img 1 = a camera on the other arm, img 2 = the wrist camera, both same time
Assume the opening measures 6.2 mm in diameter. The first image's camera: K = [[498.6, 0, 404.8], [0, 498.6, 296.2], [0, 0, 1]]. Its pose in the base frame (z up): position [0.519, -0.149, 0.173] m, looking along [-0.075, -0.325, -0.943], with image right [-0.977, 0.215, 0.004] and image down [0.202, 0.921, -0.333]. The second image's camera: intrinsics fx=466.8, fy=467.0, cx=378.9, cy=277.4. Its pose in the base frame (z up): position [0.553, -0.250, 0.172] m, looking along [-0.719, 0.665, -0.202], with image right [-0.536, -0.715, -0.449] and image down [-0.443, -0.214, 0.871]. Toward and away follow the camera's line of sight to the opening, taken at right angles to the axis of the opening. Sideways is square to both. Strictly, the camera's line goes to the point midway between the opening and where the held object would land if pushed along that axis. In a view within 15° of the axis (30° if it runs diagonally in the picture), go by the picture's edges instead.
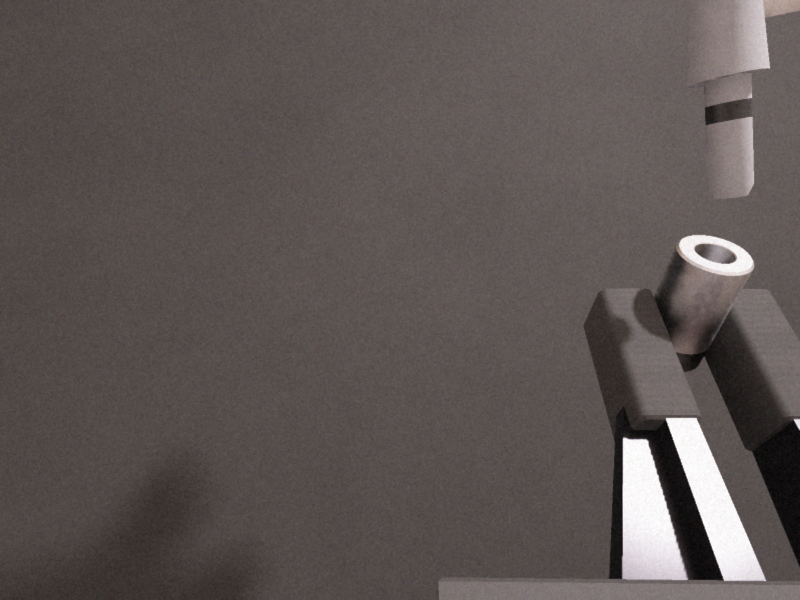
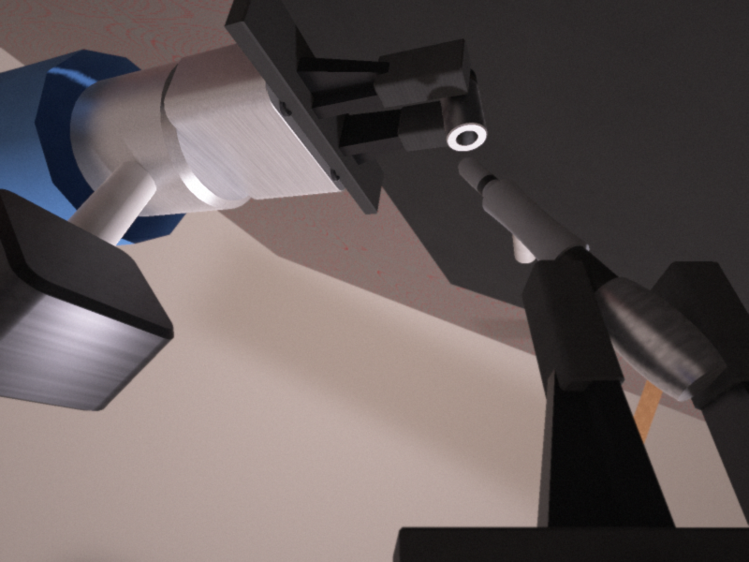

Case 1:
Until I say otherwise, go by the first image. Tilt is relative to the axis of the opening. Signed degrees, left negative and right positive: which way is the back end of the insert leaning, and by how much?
-25°
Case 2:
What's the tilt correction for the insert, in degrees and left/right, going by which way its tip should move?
25° left
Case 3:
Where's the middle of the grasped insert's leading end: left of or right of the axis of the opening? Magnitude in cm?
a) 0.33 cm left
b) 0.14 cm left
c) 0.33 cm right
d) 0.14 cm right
b
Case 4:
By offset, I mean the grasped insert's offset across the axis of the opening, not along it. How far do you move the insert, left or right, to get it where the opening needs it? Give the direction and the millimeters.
1.4 mm right
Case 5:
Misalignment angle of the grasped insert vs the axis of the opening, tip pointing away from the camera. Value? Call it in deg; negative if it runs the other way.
-16
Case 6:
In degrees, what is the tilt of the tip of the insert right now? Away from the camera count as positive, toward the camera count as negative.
-16°
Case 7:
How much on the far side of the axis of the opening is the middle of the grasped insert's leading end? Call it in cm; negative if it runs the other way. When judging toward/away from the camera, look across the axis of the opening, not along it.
-0.28
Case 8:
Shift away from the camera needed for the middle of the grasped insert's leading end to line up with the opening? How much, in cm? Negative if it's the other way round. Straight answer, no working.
+0.28
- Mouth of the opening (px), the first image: (715, 252)
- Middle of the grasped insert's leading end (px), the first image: (731, 196)
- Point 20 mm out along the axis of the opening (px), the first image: (775, 131)
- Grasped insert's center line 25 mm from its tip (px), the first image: (724, 13)
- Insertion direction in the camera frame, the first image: [-0.03, 0.78, 0.62]
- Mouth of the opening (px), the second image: (466, 138)
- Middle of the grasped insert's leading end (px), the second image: (465, 164)
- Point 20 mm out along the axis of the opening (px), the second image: (477, 197)
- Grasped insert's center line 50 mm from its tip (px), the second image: (593, 283)
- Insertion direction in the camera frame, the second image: [-0.06, -0.91, 0.41]
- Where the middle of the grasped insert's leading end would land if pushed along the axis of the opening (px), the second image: (459, 133)
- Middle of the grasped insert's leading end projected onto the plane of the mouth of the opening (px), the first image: (702, 257)
